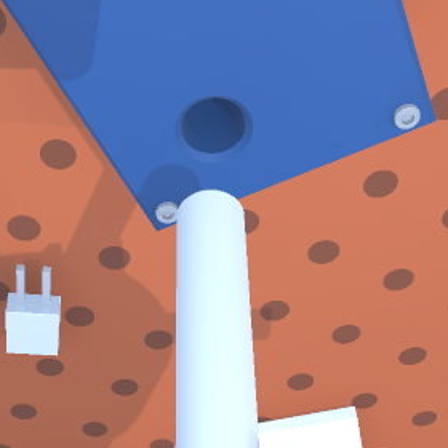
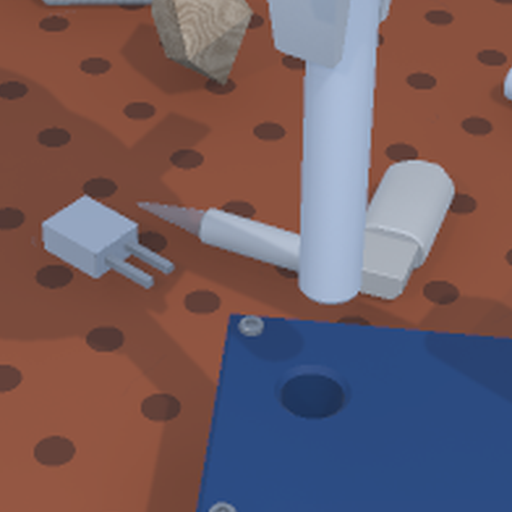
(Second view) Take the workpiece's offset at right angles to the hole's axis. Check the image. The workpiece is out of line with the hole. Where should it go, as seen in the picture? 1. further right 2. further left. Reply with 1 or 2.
2

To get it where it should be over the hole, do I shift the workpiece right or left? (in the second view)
left

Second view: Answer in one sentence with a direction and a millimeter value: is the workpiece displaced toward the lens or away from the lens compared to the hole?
It is displaced 1.9 mm away from the lens.

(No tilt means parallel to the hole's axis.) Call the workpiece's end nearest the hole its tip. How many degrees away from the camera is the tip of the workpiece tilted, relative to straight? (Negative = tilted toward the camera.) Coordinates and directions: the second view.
-3°

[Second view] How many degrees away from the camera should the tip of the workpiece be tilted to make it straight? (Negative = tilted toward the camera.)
3°

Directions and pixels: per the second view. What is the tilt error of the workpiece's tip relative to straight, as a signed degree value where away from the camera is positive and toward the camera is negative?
-3°
